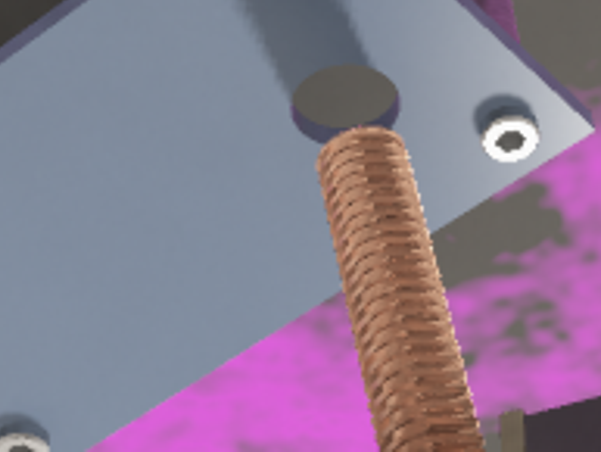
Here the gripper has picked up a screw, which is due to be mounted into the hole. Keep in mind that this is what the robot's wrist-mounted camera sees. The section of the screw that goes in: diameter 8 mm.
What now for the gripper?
Tilt the screw's tail end 8 degrees to the left and 9 degrees nearer to the camera, pivoting on its tip. Shift the screw 1 mm to the left and 3 mm nearer to the camera. Then push it straight in.
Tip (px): (360, 152)
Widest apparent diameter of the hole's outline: 111 px
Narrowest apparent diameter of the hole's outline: 82 px
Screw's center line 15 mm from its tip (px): (397, 308)
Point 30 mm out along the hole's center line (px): (367, 406)
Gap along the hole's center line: 2 mm
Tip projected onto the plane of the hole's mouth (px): (358, 134)
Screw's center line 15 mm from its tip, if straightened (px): (371, 293)
